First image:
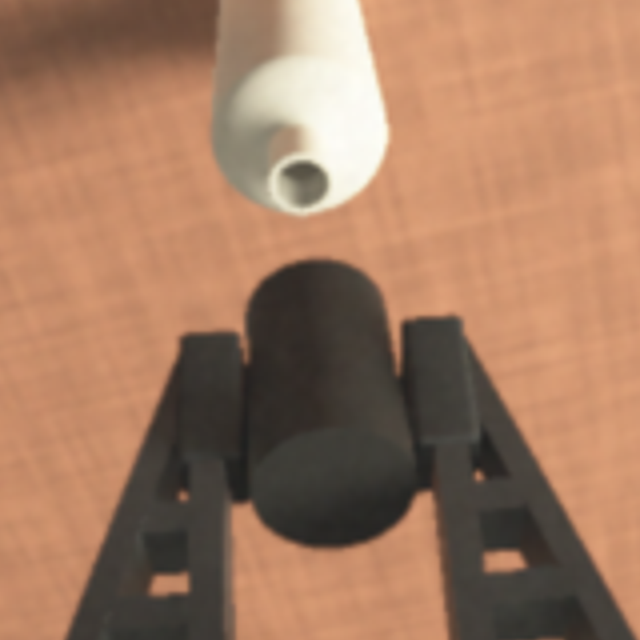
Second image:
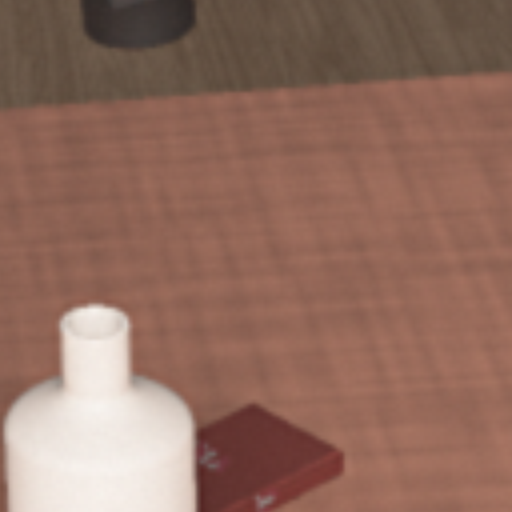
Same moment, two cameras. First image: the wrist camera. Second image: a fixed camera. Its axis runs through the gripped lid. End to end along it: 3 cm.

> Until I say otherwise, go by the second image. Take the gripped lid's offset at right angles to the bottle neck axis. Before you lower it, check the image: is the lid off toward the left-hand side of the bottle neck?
No
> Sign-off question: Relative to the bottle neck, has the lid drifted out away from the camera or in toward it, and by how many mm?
In toward the camera, 1.1 mm
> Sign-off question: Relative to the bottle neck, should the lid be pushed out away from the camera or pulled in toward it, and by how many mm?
Out away from the camera, 1.1 mm
